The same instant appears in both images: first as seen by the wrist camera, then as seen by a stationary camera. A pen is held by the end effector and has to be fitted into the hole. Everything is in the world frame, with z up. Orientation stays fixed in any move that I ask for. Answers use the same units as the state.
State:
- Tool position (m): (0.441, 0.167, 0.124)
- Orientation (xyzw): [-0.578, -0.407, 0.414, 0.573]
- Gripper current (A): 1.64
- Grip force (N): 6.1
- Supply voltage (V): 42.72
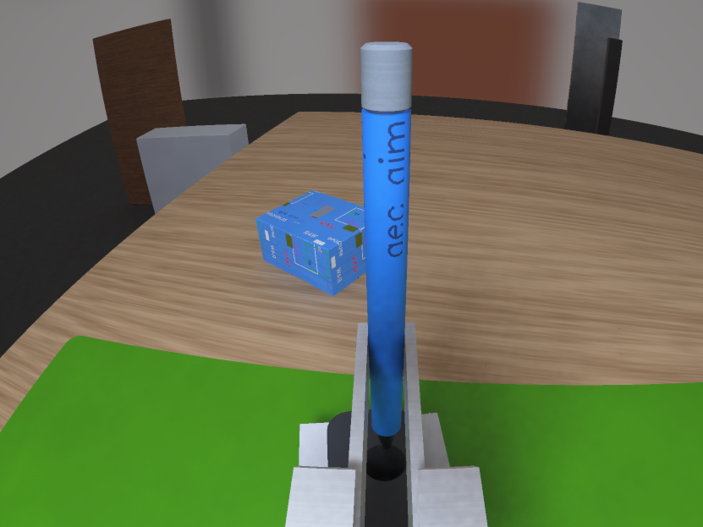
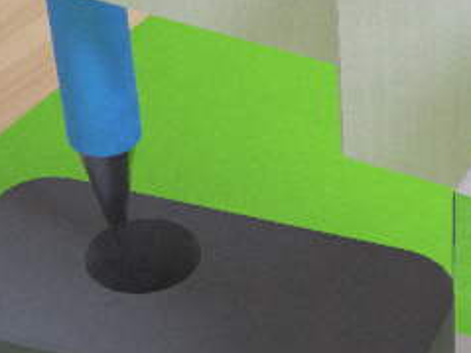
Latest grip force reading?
6.1 N
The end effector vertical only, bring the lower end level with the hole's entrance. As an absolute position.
(0.441, 0.167, 0.124)
